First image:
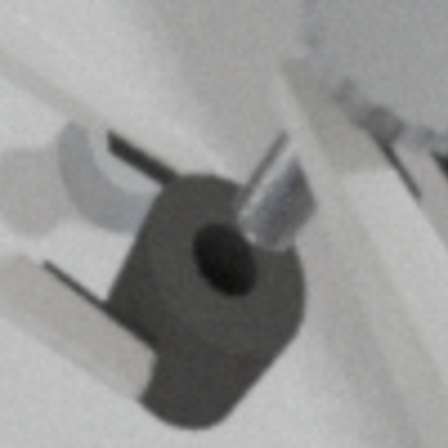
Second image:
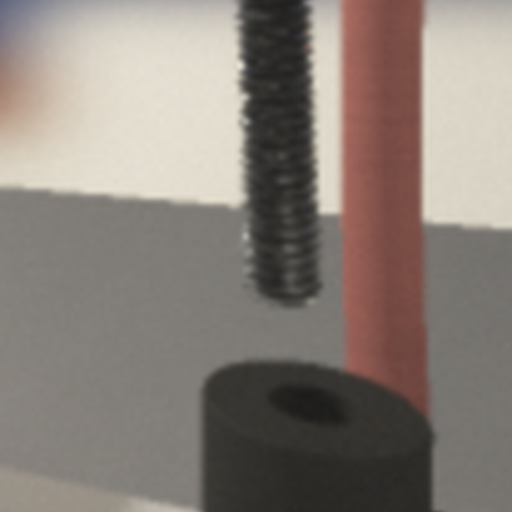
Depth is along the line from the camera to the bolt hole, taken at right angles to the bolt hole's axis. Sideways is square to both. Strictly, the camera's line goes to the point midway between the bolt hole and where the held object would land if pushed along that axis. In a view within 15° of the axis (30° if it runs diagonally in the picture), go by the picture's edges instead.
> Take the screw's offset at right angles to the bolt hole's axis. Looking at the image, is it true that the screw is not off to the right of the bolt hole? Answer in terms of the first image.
No
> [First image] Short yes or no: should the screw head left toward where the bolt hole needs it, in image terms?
Yes
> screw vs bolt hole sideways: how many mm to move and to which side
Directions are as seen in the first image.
3 mm, left
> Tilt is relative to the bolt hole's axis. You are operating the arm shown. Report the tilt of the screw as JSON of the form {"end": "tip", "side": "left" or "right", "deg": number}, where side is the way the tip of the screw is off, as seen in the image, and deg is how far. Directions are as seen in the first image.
{"end": "tip", "side": "left", "deg": 2.2}
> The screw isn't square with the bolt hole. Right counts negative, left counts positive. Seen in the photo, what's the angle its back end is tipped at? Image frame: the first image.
-2.2°
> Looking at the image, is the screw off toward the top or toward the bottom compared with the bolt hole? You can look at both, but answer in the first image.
It's off toward the top of the image.
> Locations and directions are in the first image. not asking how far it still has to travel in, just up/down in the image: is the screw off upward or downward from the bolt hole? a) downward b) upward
b
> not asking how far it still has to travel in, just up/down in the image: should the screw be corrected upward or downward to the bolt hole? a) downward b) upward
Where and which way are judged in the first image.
a
